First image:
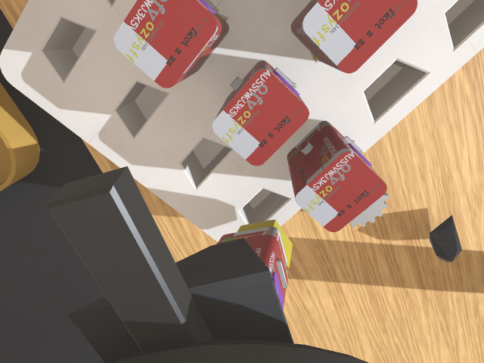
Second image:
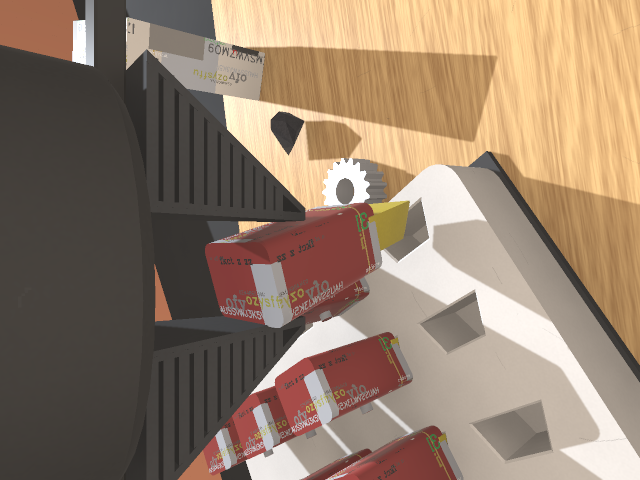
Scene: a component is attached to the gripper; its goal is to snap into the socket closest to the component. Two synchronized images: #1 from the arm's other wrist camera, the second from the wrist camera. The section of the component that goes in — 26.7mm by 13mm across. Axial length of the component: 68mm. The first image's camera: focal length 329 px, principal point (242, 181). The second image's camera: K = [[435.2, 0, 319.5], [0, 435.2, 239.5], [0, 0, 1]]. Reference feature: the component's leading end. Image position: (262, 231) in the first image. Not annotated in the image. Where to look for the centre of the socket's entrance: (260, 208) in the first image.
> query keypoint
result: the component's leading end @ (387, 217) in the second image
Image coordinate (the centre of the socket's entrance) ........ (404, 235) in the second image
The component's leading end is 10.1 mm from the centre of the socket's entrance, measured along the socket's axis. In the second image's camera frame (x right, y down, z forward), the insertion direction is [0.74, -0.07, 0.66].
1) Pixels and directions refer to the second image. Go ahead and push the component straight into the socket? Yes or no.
No. Swing the component's tail end 12° toward the top of the picture and 5° further from the camera, pivoting on its tip. Twist it 32° anticlockwise, as seen from its tail end. Shift the component 7.0 mm toward the bottom of the picture and 1.0 mm further from the camera. Then guide it straight in.
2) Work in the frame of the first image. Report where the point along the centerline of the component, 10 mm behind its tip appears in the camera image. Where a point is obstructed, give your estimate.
(259, 239)
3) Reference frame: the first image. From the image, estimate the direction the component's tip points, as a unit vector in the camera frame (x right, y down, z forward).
[0.20, -0.23, 0.95]
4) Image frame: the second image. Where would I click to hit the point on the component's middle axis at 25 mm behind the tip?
(345, 236)
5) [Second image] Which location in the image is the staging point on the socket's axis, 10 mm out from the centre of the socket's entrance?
(387, 237)
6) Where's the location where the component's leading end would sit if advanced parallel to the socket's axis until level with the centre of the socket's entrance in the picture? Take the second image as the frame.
(404, 216)
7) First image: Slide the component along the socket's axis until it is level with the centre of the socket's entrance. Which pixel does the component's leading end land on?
(262, 220)
